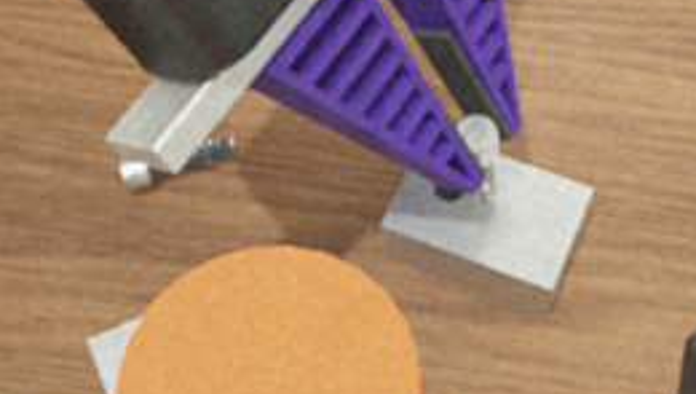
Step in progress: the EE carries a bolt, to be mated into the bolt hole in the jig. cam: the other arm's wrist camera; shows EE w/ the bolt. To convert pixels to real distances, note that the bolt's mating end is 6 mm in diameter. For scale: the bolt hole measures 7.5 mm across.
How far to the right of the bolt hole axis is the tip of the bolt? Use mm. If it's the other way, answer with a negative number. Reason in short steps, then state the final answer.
Tip at [483, 190], bolt hole at [449, 187]
Gap along the axis ≈ 0.4 mm
Pushed straight in, it lands at [483, 191]
Its miss has a component of 34.3 px to the right
Scale that way ≈ 4.36 px/mm
Offset = 34.3 / 4.36 = 7.9 mm
Answer: 7.9

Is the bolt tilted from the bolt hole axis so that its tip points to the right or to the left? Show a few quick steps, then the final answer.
Tip at [483, 190]
20 mm back along its center line: [477, 149]
If it were straight, that would be at [485, 146]
The difference has a component of 8.6 px to the left
At about 4.7 px/mm, that's 8.6 / 4.7 = 1.8 mm
Its upper end leans asin(1.8 / 20) = 5° that way, so its tip points to the right
Answer: Right

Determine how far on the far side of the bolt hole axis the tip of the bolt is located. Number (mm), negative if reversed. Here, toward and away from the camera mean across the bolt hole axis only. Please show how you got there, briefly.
Tip at [483, 190], bolt hole at [449, 187]
Gap along the axis ≈ 0.4 mm
Pushed straight in, it lands at [483, 191]
Its miss has a component of 3.1 px nearer to the camera
Scale that way ≈ 3.86 px/mm
Offset = 3.1 / 3.86 = 0.8 mm
Answer: -0.8
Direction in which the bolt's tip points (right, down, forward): [0.06, 0.38, 0.92]
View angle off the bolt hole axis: 28°
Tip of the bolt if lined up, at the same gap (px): [449, 186]
